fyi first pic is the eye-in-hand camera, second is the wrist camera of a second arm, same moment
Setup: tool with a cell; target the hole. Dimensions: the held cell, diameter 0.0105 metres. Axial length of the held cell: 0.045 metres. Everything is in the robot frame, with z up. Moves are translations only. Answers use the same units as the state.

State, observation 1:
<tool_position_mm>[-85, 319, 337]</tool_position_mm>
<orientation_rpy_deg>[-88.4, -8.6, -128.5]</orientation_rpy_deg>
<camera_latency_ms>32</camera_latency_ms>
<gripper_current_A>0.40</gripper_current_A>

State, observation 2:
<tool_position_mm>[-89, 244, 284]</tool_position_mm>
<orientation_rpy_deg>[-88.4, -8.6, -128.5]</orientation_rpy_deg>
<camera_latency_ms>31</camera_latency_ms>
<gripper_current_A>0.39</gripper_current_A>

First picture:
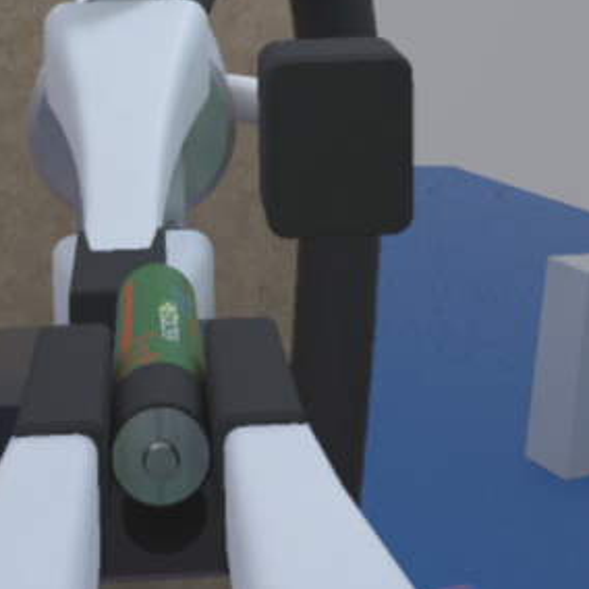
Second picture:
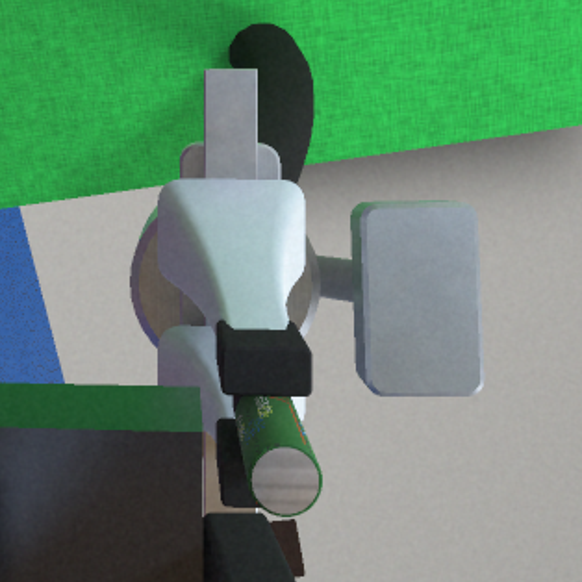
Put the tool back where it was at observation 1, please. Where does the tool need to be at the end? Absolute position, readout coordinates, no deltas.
[-85, 319, 337]
